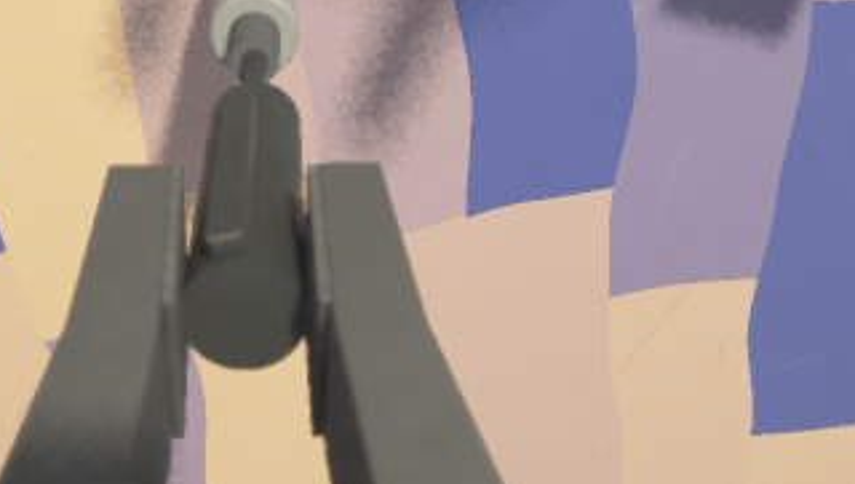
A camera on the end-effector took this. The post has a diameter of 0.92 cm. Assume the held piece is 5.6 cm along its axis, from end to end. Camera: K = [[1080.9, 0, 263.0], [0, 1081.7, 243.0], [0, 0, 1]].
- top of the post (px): (254, 81)
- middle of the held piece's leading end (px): (255, 123)
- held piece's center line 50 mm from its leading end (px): (245, 288)
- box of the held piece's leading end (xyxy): [209, 80, 300, 165]
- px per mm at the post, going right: 6.3
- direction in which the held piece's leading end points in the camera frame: [0.01, -0.46, 0.89]
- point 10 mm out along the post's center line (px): (255, 106)
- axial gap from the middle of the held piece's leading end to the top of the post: 12.0 mm
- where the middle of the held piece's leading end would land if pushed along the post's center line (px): (254, 92)
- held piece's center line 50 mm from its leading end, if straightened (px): (257, 314)
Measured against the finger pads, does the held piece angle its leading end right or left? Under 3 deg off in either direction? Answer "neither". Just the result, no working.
neither
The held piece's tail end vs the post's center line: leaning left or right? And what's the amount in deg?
left, 1 deg
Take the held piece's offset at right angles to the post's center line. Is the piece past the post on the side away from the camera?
Yes
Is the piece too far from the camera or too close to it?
Too far from the camera, by 1.9 mm.
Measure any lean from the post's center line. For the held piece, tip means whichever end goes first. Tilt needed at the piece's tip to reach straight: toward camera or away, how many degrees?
Toward, 4°
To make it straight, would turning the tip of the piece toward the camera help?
Yes
